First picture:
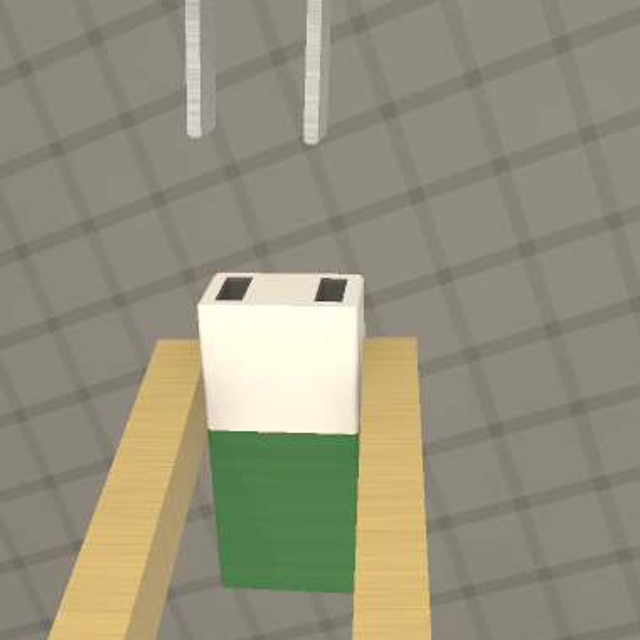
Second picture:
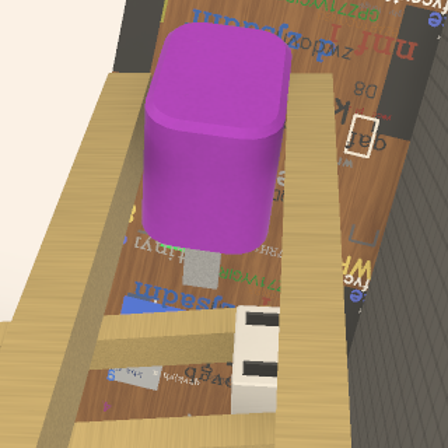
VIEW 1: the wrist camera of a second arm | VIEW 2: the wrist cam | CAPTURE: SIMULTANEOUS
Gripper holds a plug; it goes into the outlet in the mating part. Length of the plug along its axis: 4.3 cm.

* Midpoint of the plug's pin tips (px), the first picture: (258, 137)
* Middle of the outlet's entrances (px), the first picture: (282, 289)
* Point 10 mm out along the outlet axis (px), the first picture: (279, 214)
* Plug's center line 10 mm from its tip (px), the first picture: (259, 41)
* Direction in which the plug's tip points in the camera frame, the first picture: [-0.03, 0.92, 0.40]
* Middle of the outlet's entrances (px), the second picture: (265, 343)
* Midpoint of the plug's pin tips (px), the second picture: (204, 259)
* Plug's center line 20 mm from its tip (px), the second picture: (212, 179)
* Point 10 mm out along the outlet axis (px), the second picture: (266, 308)
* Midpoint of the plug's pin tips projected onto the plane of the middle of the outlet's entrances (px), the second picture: (205, 339)
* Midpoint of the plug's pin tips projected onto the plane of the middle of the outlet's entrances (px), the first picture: (268, 325)
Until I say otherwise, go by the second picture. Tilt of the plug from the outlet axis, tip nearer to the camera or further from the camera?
Further
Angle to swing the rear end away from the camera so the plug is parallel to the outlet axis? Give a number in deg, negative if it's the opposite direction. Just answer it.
+3
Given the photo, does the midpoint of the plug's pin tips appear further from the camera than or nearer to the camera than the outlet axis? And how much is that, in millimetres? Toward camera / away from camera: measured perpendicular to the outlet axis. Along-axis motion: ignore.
0.5 mm further
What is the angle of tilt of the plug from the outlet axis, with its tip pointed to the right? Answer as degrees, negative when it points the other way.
-4
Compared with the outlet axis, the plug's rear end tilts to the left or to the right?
Right
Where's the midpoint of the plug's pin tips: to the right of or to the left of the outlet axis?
Left
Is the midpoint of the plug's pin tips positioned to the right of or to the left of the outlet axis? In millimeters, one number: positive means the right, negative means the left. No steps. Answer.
-12.0
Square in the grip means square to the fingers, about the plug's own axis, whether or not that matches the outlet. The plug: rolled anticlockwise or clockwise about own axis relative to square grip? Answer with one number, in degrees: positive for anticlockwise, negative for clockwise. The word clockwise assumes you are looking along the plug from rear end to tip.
-2
